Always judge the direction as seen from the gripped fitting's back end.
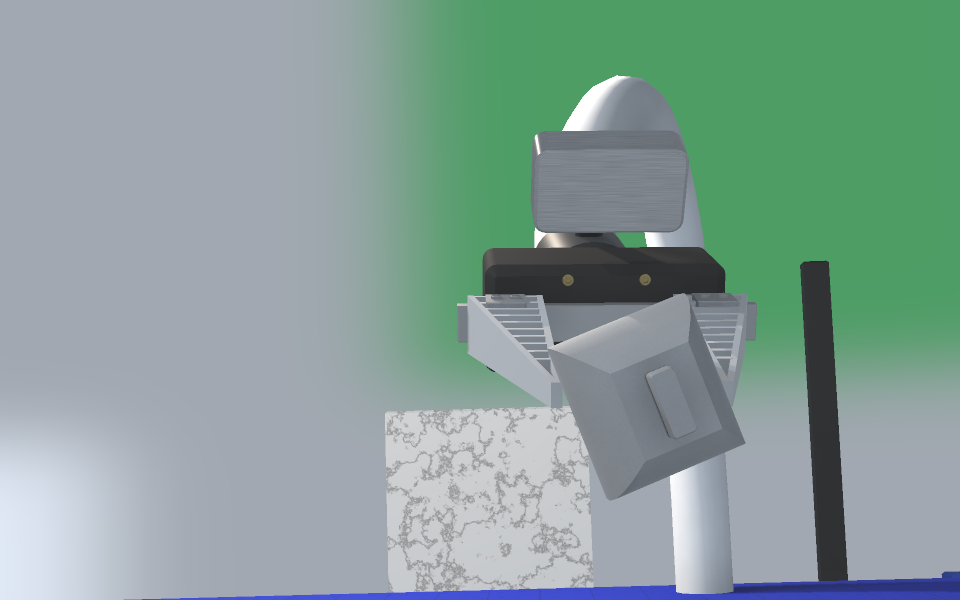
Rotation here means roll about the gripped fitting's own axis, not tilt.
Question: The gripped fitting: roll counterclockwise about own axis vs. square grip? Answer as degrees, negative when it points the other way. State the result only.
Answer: -21.5

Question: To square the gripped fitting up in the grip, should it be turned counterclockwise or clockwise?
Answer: counterclockwise
